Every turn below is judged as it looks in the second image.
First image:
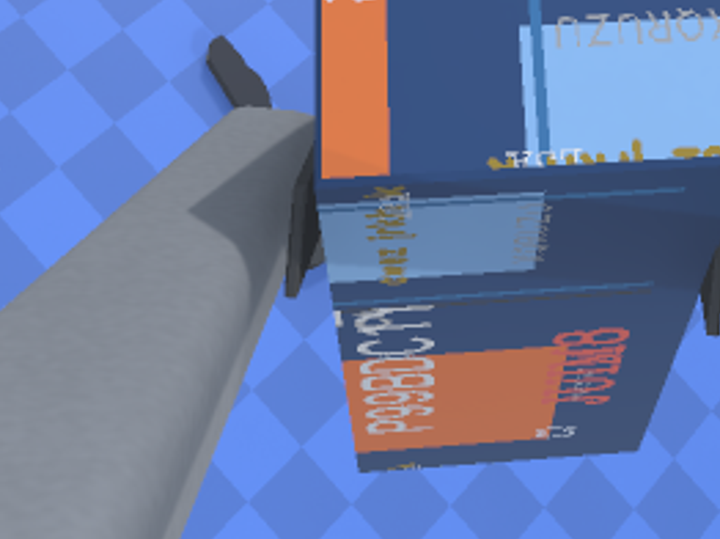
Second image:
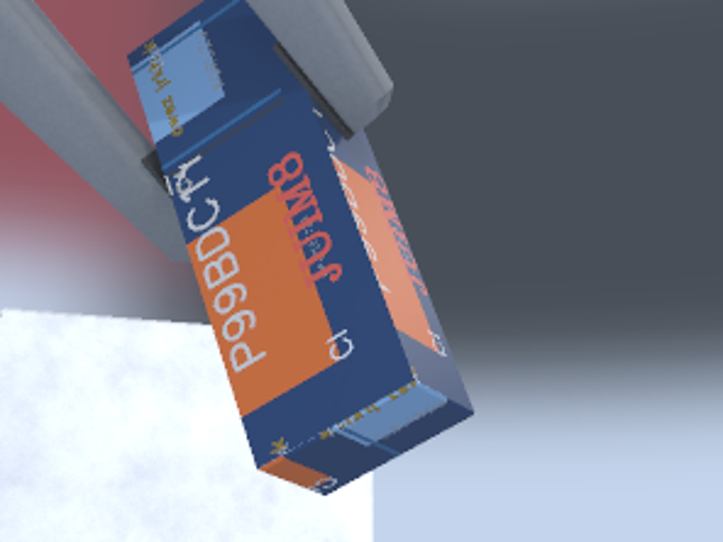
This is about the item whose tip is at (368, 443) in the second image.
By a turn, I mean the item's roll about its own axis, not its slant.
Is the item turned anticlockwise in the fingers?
no
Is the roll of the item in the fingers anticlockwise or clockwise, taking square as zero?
clockwise
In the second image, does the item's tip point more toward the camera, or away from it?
toward
